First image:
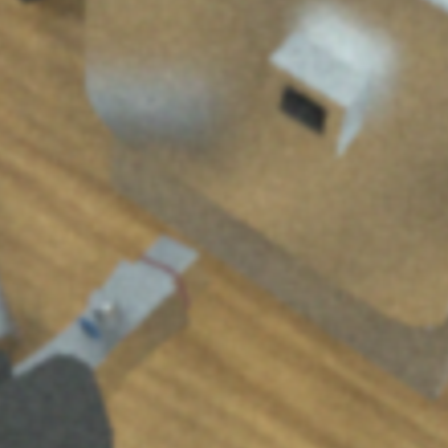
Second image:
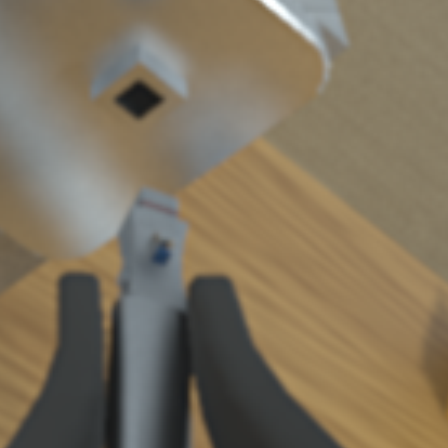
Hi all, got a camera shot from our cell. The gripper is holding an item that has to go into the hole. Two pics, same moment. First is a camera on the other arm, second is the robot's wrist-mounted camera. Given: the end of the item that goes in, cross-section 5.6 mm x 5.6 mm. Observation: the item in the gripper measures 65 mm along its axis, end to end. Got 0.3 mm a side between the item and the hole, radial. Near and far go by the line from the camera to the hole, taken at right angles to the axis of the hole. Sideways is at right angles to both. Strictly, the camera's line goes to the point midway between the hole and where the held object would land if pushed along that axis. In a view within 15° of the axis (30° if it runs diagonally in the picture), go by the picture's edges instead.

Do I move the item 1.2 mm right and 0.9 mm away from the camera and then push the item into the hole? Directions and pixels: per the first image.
Not yet. That move goes the wrong way. Tilt the item's tail end 3.1° right, pivoting on its tip. Twist it 23.6° clockwise, as seen from its tail end. Move the item 1.2 mm left and 0.9 mm away from the camera. Then slide it straight in.
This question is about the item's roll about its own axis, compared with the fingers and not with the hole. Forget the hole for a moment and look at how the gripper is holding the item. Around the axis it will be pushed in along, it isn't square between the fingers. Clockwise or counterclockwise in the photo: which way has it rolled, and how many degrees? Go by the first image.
clockwise, 19.8 degrees
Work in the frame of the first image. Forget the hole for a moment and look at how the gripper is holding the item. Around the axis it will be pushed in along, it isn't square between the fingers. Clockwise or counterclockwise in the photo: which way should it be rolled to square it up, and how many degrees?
counterclockwise, 19.8 degrees
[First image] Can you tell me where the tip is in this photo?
(186, 260)
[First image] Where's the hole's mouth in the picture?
(303, 109)
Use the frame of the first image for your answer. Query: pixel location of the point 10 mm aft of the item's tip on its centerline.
(126, 321)
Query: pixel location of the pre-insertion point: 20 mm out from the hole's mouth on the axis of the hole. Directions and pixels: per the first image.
(202, 226)
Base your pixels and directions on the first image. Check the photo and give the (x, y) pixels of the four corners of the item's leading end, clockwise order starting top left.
(161, 234), (198, 251), (211, 286), (175, 268)
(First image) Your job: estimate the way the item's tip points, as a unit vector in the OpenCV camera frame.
[0.64, -0.61, 0.47]
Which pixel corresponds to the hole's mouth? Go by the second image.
(139, 99)
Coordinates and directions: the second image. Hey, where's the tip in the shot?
(152, 205)
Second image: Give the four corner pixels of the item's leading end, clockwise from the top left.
(141, 185), (179, 197), (163, 224), (126, 212)
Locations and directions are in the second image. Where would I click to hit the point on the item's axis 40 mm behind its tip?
(148, 424)
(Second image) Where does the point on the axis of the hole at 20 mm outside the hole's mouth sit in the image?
(142, 180)
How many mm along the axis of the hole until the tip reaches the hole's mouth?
24.8 mm
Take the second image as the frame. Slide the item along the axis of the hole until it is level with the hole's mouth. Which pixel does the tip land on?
(147, 102)
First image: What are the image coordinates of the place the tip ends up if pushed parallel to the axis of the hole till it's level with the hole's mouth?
(313, 113)
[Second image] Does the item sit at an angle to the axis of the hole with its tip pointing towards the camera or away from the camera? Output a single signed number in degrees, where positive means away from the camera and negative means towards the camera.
2.3
